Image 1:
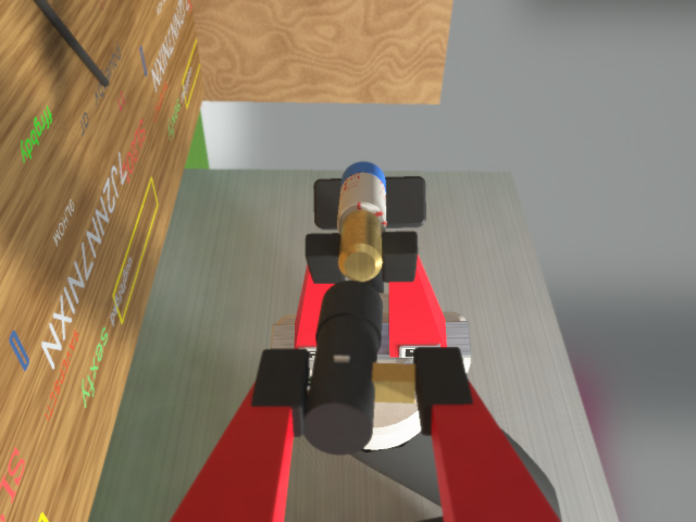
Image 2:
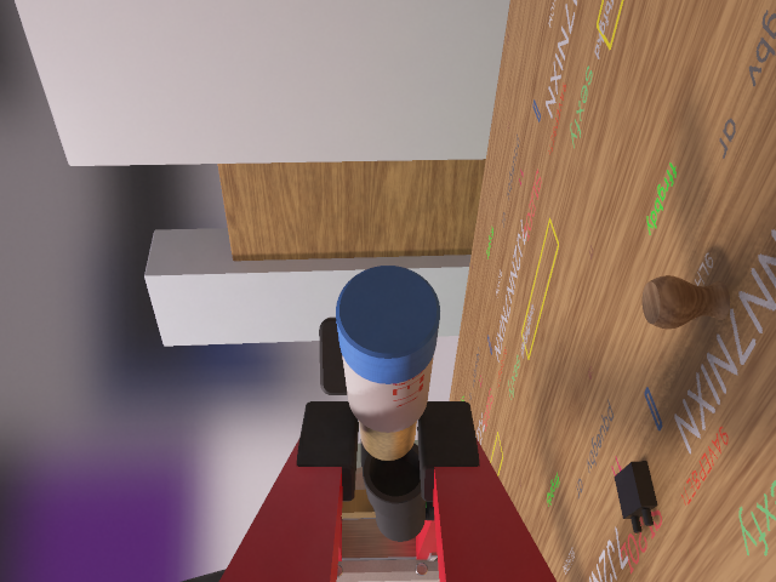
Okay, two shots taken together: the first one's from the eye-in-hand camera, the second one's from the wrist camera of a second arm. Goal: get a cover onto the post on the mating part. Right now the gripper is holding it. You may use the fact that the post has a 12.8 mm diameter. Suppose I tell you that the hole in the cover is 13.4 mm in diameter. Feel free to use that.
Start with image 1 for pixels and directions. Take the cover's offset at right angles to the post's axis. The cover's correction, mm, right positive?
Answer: 1.6 mm
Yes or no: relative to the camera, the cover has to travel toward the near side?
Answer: Yes
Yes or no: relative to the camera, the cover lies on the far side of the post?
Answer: Yes
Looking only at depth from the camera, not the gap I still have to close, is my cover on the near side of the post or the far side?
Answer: It's on the far side.
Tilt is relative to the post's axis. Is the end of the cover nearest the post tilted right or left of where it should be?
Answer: right
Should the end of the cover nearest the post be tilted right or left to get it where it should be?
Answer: left
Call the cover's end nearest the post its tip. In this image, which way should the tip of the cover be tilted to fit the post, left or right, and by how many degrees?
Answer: Left, 2.1 degrees
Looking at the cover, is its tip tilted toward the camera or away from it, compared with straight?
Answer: toward
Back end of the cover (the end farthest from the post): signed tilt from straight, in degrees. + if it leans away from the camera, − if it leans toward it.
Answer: 2.3°
